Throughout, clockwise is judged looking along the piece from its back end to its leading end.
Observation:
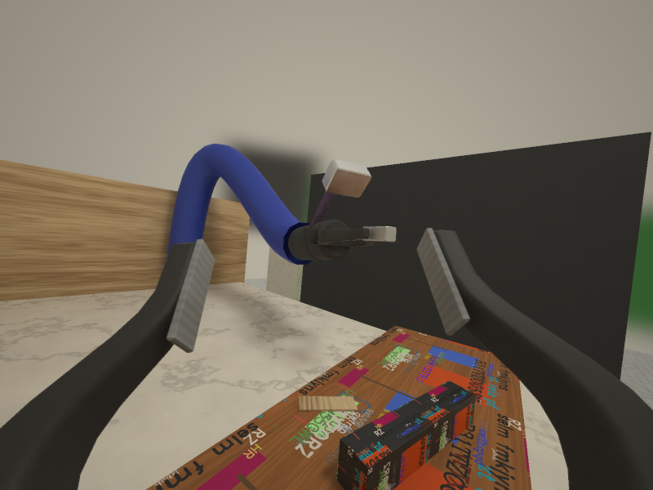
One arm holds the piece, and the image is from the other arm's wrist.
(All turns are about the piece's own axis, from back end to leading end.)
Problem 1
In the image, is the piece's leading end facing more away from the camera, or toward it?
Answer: toward
